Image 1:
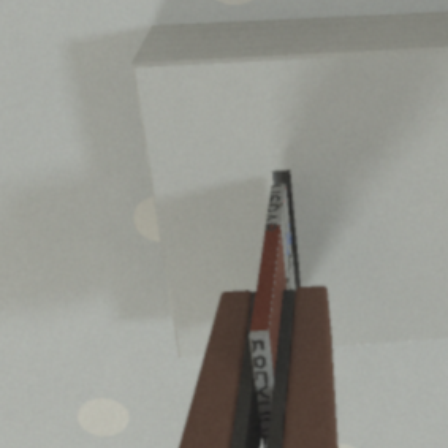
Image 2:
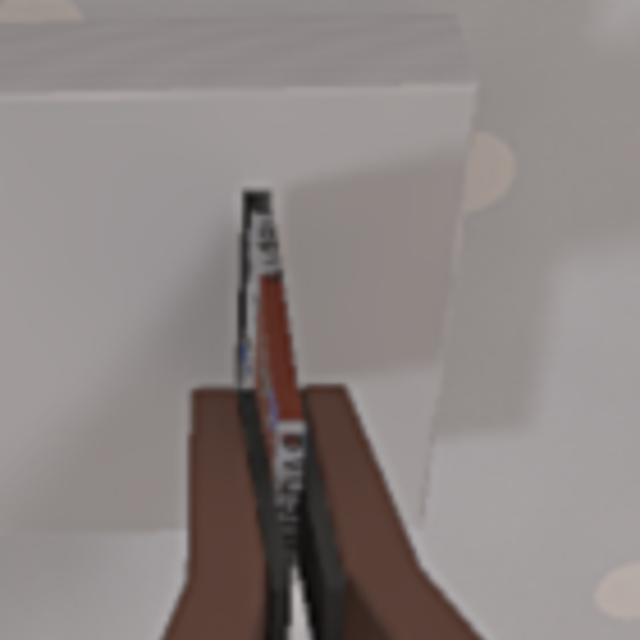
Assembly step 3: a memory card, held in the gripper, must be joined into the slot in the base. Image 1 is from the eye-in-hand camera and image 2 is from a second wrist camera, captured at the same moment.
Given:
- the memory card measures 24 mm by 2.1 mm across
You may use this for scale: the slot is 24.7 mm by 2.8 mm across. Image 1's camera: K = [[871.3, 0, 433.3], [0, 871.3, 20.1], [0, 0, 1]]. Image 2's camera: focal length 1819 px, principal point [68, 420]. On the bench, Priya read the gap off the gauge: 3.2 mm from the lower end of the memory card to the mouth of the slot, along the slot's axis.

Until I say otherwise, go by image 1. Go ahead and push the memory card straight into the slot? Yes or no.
Yes. It's lined up and straight, so slide it straight in.
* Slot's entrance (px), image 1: [287, 238]
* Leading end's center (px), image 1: [285, 251]
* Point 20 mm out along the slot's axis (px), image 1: [277, 327]
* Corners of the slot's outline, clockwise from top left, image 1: [271, 170], [290, 169], [302, 300], [284, 302]
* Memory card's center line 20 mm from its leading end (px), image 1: [275, 344]
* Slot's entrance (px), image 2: [252, 298]
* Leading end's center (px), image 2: [257, 316]
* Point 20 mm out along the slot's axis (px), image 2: [269, 427]
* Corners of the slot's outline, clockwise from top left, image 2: [242, 190], [272, 189], [262, 397], [234, 397]
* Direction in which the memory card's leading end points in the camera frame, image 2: [0.01, -0.63, 0.78]
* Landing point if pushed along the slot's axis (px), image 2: [254, 297]
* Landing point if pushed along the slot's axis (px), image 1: [286, 238]
